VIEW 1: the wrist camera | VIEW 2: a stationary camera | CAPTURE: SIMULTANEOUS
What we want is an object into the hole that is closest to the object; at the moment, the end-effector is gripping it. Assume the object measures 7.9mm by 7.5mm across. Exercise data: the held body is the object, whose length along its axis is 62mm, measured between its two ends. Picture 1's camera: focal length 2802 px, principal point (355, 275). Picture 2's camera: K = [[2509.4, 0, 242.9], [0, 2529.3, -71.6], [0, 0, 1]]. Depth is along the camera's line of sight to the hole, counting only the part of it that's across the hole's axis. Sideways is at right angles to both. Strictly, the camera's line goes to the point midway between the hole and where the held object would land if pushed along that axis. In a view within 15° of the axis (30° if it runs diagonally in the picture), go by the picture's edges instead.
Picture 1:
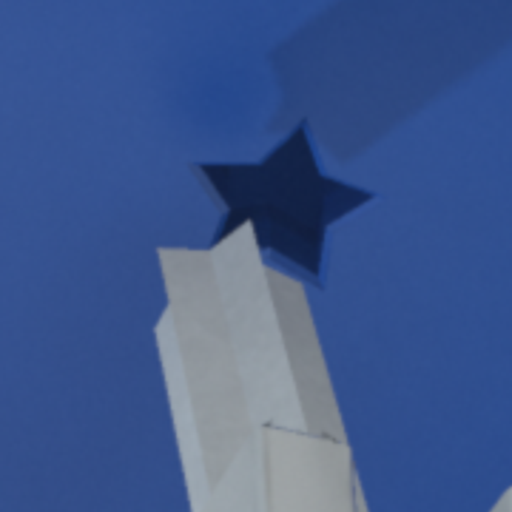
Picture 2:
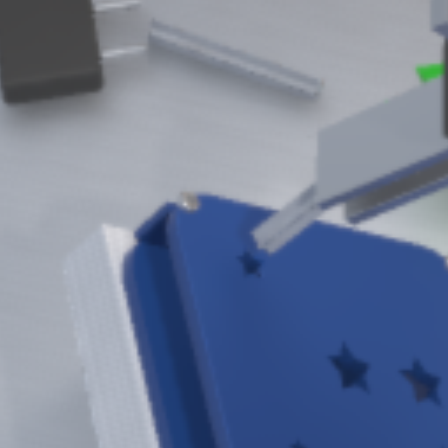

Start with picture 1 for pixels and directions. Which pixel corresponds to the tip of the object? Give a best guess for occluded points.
(220, 281)
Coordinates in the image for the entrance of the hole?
(281, 209)
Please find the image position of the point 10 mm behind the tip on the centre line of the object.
(247, 391)
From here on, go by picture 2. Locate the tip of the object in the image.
(261, 242)
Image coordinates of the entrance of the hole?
(251, 263)
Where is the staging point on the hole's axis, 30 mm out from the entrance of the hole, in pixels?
(320, 205)
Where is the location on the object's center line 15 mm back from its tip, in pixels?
(299, 212)
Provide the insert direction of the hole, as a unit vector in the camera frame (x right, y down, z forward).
[-0.61, 0.59, 0.53]
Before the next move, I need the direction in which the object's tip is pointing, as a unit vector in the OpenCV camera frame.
[-0.68, 0.59, 0.43]
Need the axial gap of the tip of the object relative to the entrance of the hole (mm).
9
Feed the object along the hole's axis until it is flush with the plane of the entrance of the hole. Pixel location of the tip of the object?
(241, 259)
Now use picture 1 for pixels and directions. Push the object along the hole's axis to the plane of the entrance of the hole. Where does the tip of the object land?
(219, 189)
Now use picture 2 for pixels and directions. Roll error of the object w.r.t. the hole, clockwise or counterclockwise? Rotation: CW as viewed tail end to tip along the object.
clockwise
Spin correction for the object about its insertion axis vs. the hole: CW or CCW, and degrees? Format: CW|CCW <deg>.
CCW 8.6
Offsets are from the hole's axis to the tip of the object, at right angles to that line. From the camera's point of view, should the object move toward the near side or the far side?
Toward the far side.
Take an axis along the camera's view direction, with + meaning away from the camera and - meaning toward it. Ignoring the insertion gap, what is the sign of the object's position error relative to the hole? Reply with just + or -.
-
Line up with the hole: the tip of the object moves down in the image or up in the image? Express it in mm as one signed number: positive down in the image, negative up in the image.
3
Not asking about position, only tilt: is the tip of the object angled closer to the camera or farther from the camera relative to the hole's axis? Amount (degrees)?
6.9° closer
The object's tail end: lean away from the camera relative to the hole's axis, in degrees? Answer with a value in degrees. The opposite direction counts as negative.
6.9
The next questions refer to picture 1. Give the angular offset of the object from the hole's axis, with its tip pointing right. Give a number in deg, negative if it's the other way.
-7.1
